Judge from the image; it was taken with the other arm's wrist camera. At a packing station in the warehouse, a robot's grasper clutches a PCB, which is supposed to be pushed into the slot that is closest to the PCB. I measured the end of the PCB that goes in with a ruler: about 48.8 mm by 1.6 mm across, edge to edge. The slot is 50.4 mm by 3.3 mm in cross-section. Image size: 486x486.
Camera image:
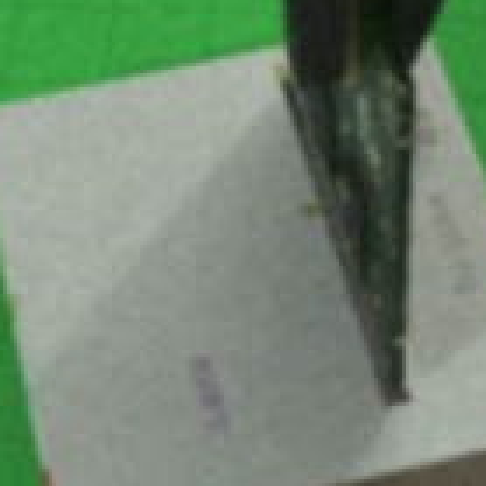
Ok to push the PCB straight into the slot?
Yes. It's lined up and straight, so slide it straight in.
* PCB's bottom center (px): (342, 221)
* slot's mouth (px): (341, 230)
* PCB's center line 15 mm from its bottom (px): (340, 147)
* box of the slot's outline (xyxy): [279, 74, 412, 408]
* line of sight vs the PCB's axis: 35°
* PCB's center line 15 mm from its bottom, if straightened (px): (341, 146)
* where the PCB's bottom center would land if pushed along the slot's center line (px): (342, 231)
